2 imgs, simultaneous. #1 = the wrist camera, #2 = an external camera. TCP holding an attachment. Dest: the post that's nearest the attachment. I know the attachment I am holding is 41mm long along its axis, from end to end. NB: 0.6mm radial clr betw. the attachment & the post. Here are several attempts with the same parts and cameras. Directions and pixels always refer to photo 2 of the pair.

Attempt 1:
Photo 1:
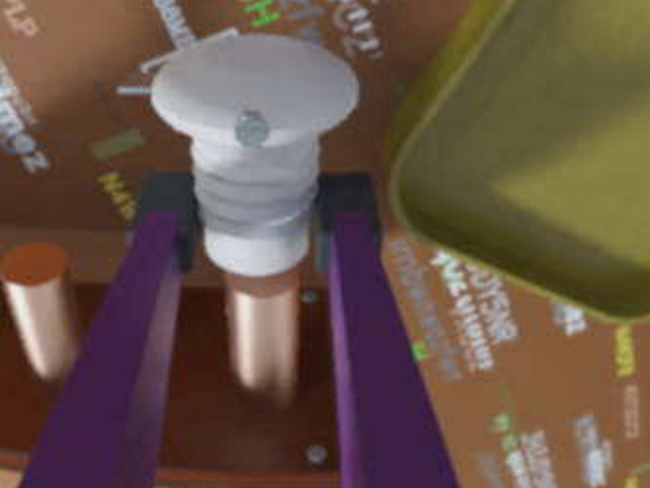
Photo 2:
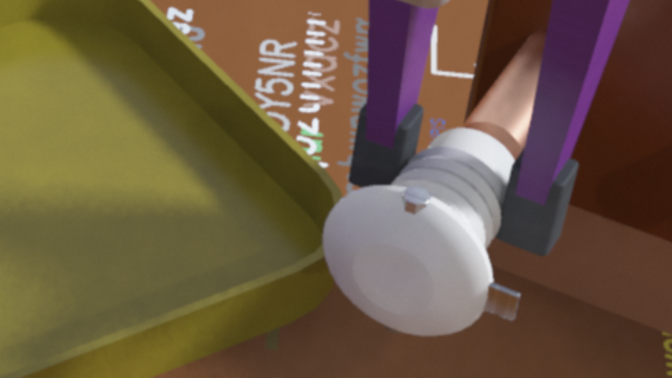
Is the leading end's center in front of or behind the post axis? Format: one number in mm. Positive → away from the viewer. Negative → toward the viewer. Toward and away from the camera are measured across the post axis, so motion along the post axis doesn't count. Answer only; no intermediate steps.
-4.4
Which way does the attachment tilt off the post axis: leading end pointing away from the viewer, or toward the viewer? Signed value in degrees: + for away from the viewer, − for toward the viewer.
-1
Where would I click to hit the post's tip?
(488, 152)
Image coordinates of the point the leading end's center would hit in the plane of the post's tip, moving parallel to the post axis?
(495, 138)
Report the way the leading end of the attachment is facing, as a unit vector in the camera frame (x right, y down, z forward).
[0.55, -0.55, 0.62]

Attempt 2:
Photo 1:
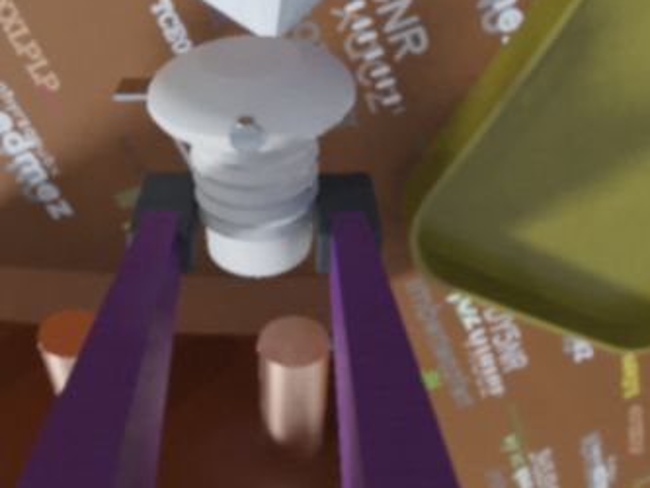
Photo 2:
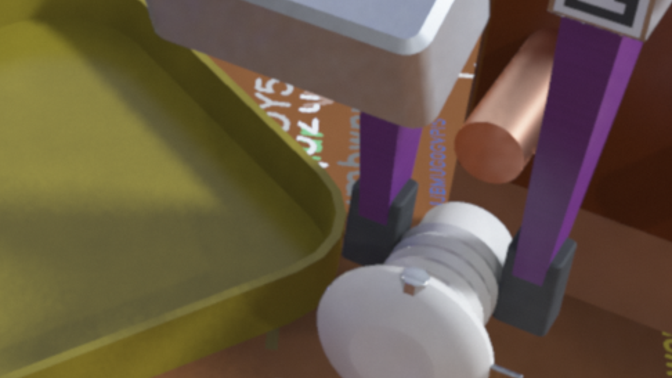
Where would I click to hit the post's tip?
(488, 152)
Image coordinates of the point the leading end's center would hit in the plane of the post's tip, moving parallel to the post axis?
(518, 168)
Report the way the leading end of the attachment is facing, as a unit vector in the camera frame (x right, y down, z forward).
[0.53, -0.55, 0.65]

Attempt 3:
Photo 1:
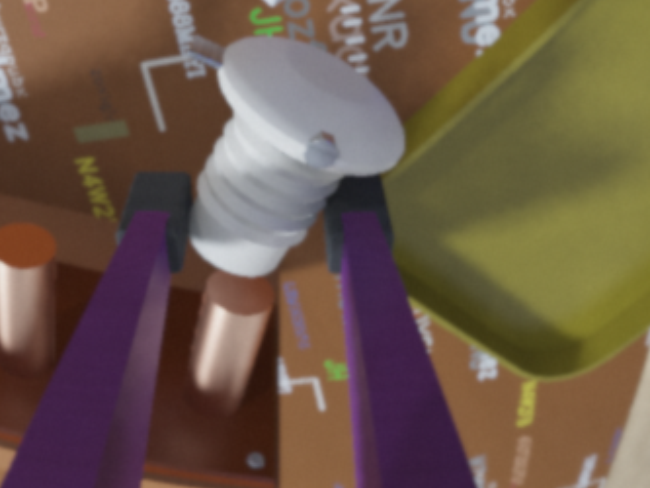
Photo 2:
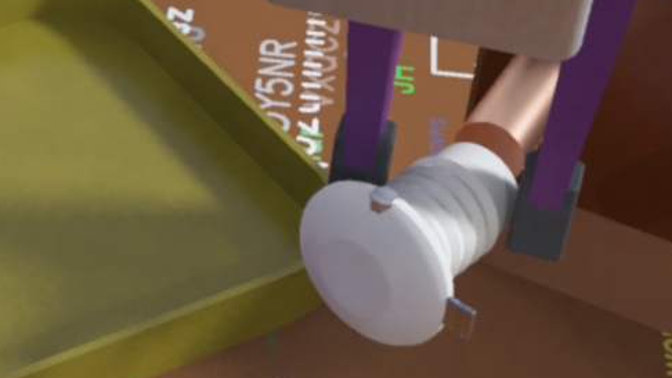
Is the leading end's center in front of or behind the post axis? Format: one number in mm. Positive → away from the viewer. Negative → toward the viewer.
-10.3
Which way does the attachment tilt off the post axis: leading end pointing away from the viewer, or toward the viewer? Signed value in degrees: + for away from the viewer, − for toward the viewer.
-4
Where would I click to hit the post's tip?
(488, 152)
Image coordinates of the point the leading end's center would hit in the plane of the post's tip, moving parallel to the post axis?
(519, 128)
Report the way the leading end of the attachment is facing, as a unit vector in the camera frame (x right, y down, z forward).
[0.73, -0.45, 0.52]

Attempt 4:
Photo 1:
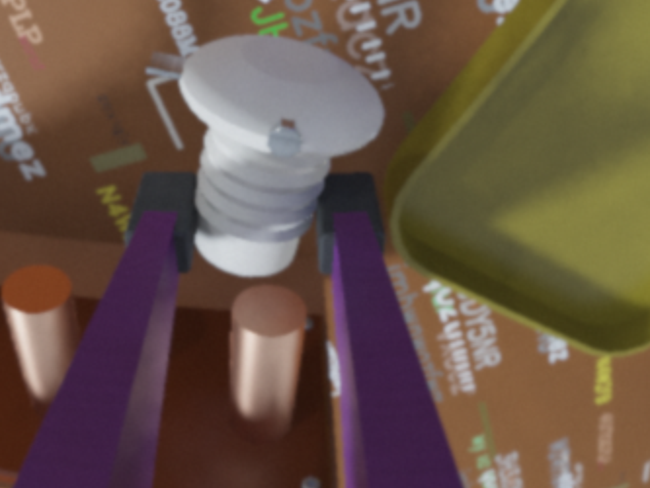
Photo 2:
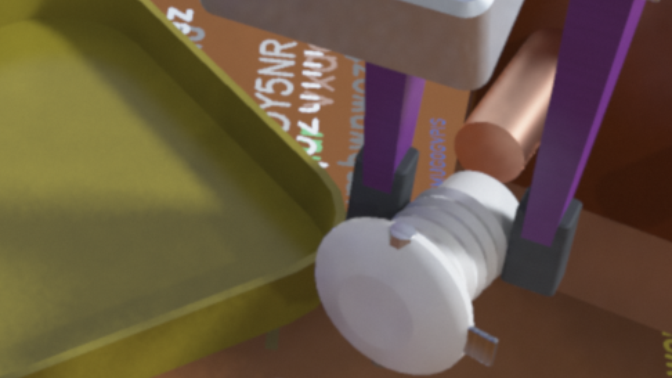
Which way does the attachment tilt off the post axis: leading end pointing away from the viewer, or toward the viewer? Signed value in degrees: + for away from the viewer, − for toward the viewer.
-3
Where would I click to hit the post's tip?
(488, 152)
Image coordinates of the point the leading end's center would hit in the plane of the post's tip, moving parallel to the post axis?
(514, 167)
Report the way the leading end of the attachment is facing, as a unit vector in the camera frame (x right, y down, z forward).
[0.67, -0.48, 0.56]

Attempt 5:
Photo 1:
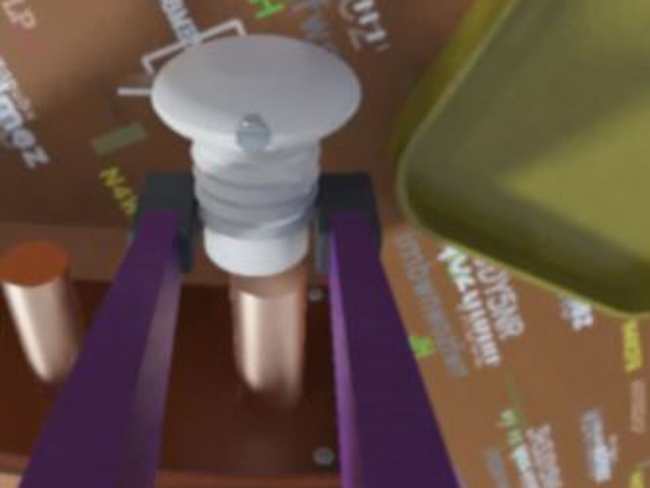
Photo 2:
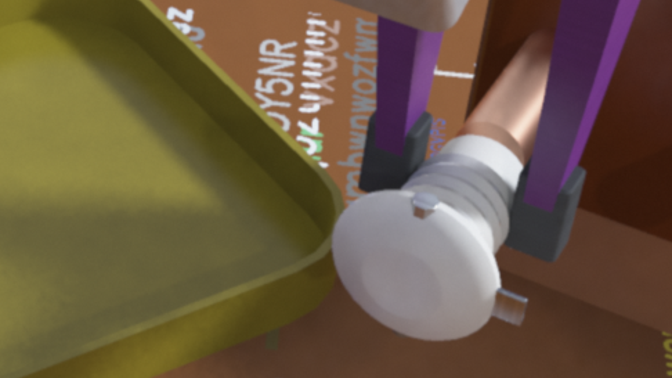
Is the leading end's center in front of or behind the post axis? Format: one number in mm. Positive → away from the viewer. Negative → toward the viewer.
-1.7
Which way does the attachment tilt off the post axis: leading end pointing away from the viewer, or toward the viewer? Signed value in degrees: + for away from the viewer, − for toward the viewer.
-1
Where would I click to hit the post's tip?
(488, 152)
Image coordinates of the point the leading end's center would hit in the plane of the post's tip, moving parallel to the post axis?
(498, 152)
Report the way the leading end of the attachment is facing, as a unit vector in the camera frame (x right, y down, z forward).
[0.56, -0.54, 0.62]
